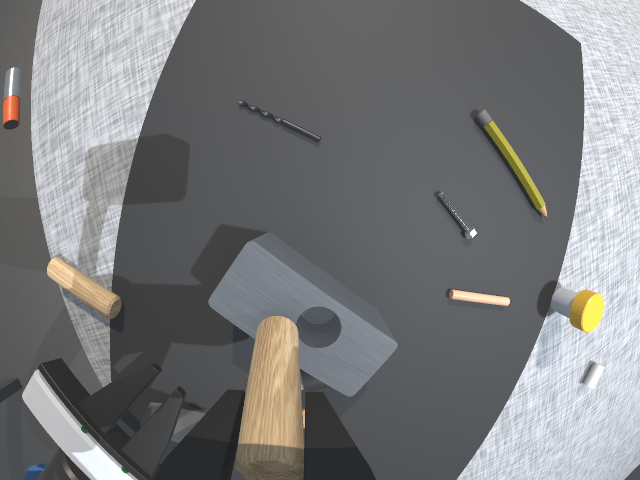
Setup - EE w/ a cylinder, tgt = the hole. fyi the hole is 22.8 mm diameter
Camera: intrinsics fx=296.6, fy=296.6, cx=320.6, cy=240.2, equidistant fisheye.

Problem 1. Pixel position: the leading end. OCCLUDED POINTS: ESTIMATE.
(277, 331)
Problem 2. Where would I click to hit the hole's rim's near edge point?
(322, 306)
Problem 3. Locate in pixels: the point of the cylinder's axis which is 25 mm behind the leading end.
(275, 362)
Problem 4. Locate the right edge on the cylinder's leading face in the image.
(294, 333)
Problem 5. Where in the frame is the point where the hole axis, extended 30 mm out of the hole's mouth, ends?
(319, 356)
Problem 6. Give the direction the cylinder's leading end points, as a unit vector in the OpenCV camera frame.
[-0.09, -0.26, 0.96]
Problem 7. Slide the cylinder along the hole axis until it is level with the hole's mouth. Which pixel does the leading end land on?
(278, 329)
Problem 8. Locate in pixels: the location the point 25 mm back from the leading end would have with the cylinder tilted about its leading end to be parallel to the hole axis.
(270, 355)
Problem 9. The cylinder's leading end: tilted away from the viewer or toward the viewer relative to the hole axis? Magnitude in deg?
8° toward
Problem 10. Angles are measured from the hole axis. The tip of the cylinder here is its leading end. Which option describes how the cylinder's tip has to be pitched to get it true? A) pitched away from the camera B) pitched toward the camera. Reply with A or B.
A
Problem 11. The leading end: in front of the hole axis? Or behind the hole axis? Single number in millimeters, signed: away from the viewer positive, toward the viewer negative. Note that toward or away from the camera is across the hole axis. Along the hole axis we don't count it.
3.9
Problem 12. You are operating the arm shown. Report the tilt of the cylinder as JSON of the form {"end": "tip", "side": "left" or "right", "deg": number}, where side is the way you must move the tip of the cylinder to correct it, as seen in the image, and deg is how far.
{"end": "tip", "side": "right", "deg": 6}
